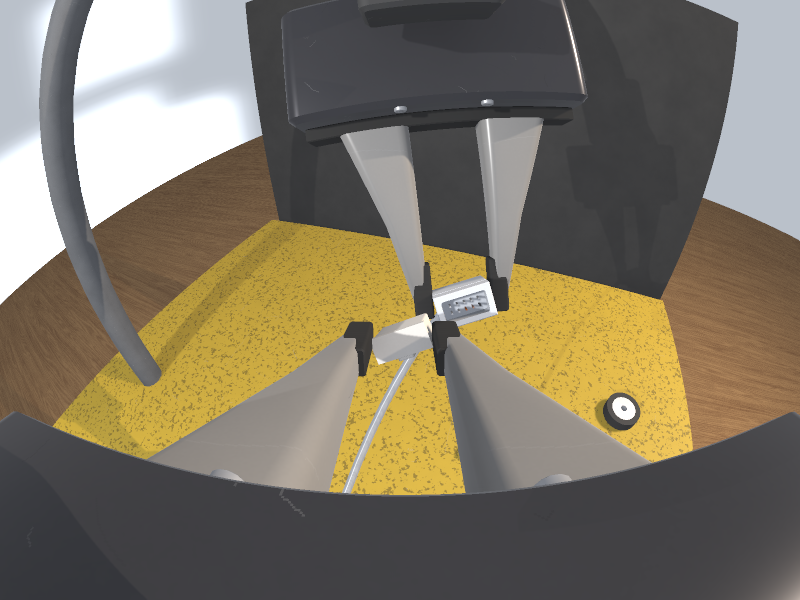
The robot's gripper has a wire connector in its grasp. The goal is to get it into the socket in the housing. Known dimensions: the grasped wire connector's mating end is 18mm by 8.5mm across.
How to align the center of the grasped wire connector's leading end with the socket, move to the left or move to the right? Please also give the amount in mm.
right, 22.5 mm

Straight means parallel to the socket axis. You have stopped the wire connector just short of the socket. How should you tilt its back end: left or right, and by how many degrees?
Right, 6°

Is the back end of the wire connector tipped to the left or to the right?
left

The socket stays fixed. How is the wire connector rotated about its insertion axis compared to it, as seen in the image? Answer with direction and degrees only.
counterclockwise 4 degrees

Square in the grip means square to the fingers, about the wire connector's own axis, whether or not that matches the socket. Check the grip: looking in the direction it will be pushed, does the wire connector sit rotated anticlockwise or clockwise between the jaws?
It sits rotated anticlockwise between the jaws.

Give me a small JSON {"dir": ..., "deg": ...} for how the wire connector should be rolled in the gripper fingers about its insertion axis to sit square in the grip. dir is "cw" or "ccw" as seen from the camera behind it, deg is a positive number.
{"dir": "cw", "deg": 21}

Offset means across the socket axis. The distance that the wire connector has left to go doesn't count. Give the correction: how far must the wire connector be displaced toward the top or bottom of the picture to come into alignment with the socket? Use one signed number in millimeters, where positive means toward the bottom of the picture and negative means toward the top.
-6.8 mm

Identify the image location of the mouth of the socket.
(465, 306)

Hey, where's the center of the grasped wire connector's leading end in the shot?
(407, 331)

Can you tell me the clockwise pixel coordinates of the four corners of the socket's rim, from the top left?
(440, 303), (484, 289), (490, 310), (446, 324)

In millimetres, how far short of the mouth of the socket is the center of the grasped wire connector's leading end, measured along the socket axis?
Can't tell exactly when looking along the axis: about 9 to 24 mm. A side view would settle it.

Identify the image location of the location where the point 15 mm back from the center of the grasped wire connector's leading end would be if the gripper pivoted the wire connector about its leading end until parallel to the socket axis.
(405, 343)

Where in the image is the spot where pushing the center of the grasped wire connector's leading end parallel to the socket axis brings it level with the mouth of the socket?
(409, 322)

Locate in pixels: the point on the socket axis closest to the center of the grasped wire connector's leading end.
(469, 313)
